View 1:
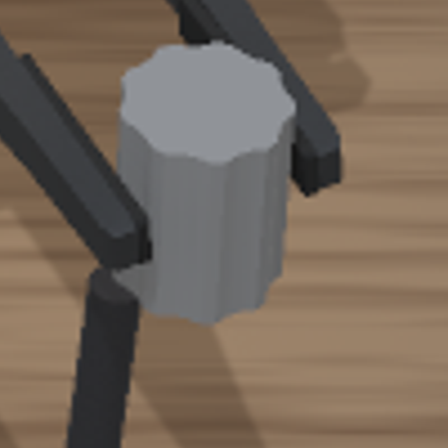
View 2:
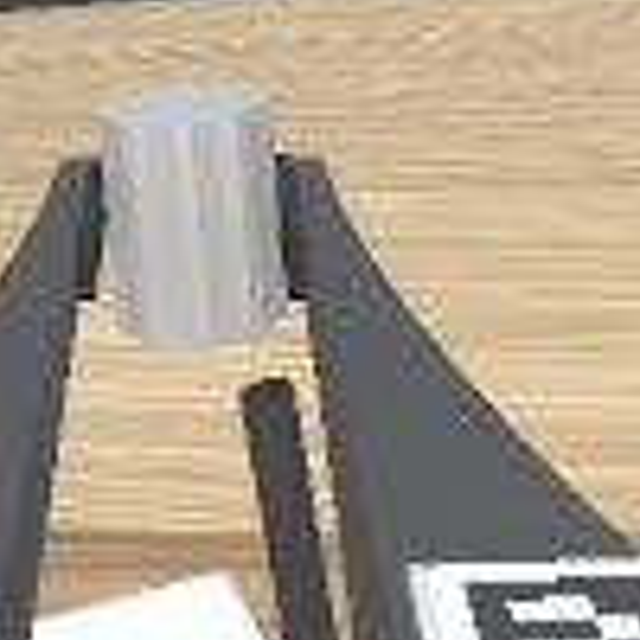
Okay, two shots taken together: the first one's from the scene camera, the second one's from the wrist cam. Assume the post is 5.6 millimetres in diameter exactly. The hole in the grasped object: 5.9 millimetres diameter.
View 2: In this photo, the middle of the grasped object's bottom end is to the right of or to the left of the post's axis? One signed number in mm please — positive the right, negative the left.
-4.7
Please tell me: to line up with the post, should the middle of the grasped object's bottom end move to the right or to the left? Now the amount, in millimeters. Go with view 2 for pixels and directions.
right, 4.7 mm
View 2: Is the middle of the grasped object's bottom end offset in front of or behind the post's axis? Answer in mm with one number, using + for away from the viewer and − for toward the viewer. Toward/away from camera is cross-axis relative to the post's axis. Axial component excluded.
6.1
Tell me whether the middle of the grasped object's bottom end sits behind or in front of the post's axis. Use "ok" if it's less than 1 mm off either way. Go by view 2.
behind
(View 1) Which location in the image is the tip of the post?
(116,283)
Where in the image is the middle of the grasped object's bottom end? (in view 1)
(196,264)
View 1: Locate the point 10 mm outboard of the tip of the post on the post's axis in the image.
(126,208)
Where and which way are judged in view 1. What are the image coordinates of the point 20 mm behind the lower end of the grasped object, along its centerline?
(205,115)
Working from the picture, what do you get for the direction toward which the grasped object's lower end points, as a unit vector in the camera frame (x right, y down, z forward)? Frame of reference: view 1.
[0.04, 0.79, 0.61]
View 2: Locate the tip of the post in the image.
(266,390)
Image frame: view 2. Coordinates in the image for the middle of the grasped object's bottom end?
(203,318)
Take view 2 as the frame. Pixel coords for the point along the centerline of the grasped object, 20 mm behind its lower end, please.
(184,122)
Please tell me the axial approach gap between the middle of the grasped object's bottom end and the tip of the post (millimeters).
6.2 mm
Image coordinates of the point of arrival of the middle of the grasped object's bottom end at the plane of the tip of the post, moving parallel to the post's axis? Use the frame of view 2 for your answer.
(214,375)
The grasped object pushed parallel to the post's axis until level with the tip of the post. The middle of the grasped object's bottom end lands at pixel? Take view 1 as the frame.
(188,310)
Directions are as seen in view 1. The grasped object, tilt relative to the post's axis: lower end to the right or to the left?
right
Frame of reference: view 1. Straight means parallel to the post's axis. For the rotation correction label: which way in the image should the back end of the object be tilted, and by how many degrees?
Right, 4°
